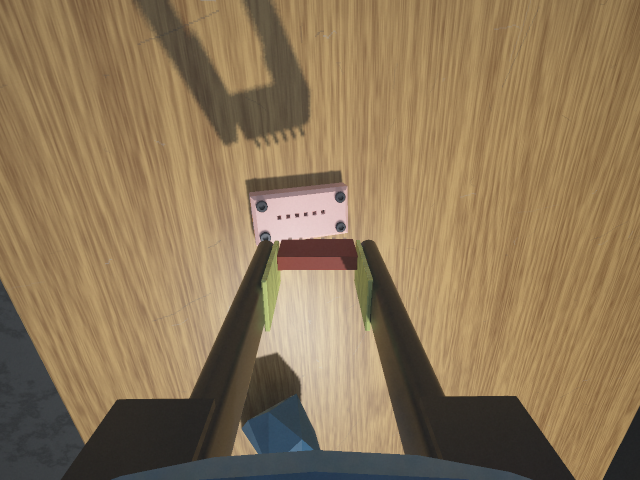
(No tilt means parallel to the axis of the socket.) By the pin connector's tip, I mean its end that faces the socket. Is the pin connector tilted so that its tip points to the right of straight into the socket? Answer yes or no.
yes
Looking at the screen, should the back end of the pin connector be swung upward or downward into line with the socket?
downward
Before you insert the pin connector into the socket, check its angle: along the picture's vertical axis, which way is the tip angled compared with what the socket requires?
Down
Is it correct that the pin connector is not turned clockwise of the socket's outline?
No
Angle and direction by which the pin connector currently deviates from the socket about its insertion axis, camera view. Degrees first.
3° clockwise
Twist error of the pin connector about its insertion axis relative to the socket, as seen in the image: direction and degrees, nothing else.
clockwise 3°
